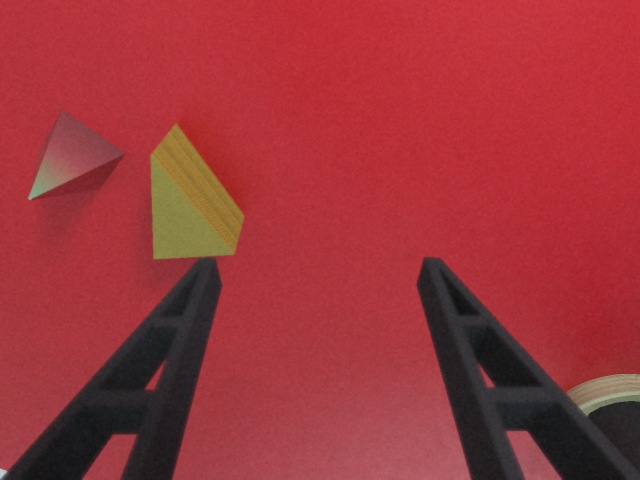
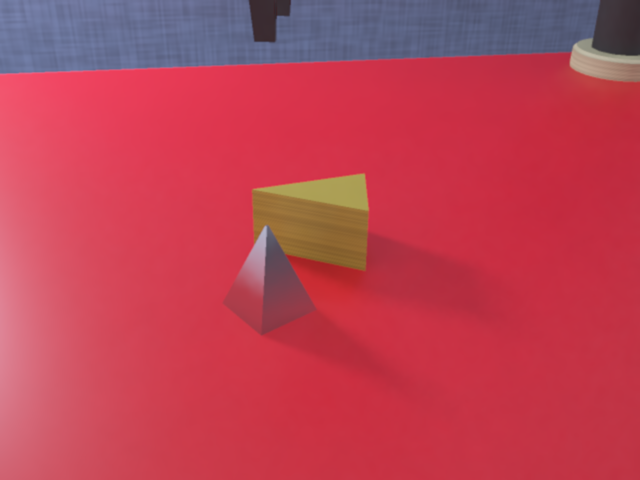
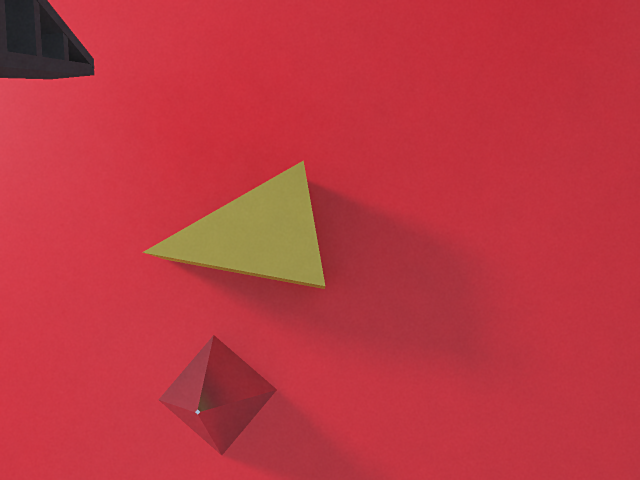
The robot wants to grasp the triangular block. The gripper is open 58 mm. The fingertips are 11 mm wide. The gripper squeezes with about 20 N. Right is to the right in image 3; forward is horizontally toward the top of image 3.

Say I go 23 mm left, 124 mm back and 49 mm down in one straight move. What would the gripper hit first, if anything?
Nothing
